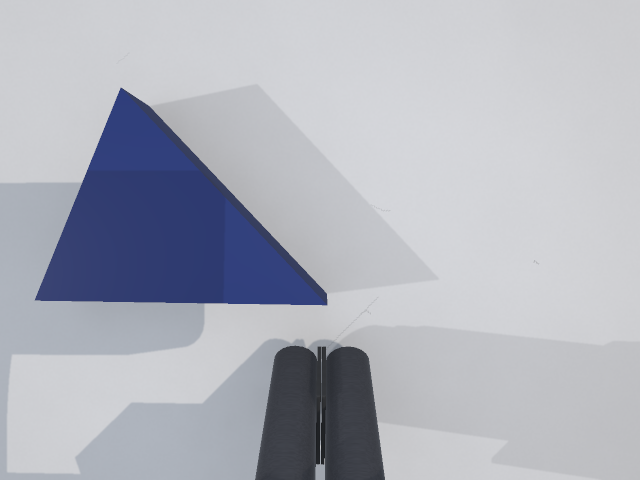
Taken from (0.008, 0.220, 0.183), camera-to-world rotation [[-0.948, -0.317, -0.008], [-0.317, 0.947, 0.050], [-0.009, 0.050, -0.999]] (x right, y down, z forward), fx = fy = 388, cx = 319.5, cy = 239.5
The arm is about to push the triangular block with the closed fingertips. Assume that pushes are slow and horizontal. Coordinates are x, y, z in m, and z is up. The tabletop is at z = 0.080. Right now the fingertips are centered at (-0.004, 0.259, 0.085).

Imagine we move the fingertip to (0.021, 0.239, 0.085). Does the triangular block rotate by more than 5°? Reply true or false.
true
